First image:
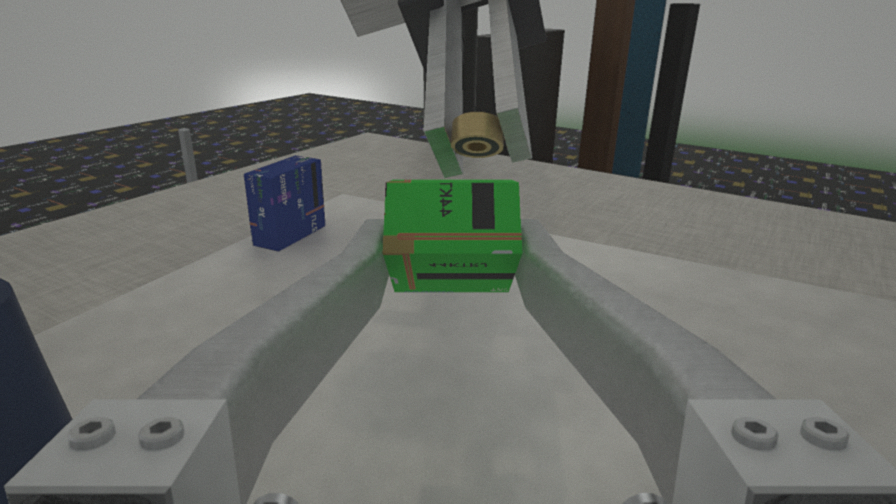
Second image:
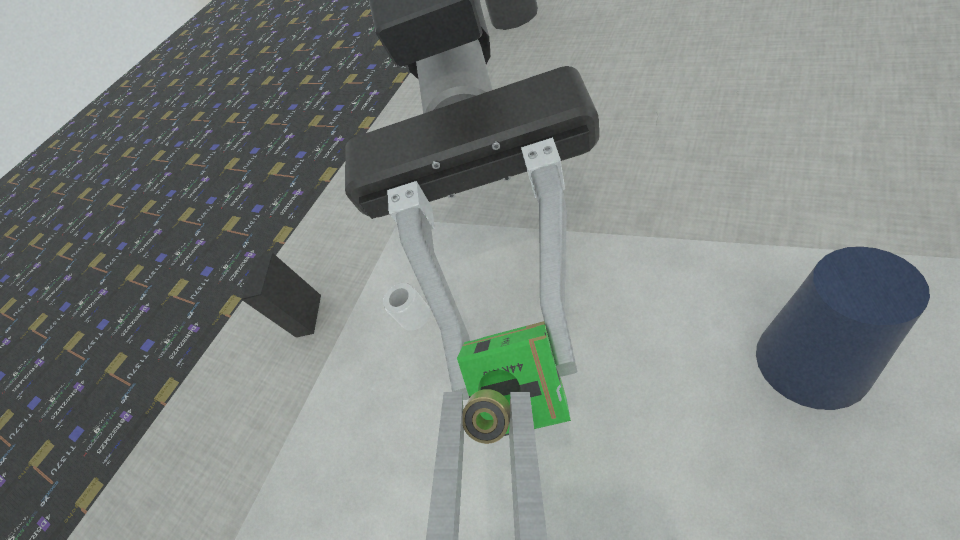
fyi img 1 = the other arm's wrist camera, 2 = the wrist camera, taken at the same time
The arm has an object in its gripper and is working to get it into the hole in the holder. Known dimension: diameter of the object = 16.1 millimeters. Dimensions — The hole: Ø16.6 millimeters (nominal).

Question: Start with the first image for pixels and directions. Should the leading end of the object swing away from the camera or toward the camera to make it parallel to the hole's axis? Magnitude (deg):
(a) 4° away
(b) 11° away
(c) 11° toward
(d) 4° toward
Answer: d
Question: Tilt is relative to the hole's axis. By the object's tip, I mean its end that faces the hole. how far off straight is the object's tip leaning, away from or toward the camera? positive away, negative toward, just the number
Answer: +4°
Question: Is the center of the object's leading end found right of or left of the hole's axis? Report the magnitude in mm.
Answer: Right, 3 mm
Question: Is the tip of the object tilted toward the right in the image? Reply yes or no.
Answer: no
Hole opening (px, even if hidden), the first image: [469, 202]
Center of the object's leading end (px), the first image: [476, 146]
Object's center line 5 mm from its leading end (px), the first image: [477, 132]
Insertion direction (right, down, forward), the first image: [0.00, 0.94, -0.34]
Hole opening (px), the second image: [499, 390]
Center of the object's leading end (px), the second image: [488, 411]
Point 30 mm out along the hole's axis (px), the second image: [492, 428]
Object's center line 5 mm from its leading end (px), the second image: [486, 417]
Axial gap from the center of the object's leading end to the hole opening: 18 mm
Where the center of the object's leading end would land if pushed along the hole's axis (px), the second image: [492, 389]
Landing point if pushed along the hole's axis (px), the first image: [478, 201]
